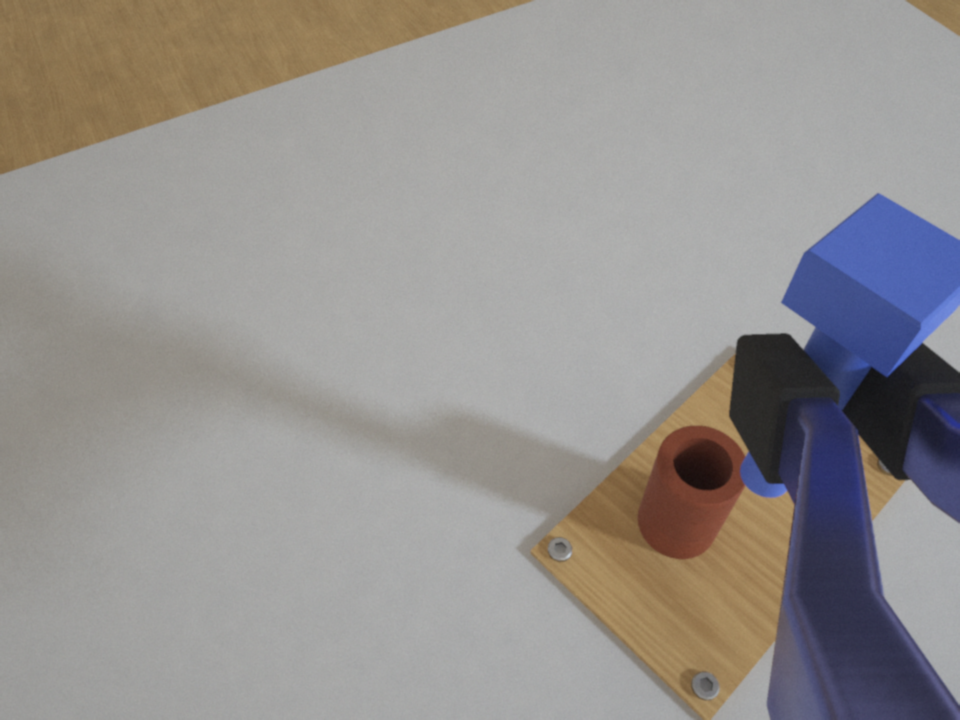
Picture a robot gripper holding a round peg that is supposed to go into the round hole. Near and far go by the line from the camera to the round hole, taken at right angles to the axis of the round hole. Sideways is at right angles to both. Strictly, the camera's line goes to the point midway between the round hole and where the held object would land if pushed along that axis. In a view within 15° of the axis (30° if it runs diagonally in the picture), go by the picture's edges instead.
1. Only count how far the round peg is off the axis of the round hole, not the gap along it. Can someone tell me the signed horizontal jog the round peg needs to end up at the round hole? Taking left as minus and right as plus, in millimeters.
-12.7 mm

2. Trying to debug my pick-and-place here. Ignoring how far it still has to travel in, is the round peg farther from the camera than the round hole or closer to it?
Closer

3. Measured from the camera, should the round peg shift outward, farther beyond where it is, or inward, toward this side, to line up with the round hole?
Outward

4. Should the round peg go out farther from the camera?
Yes
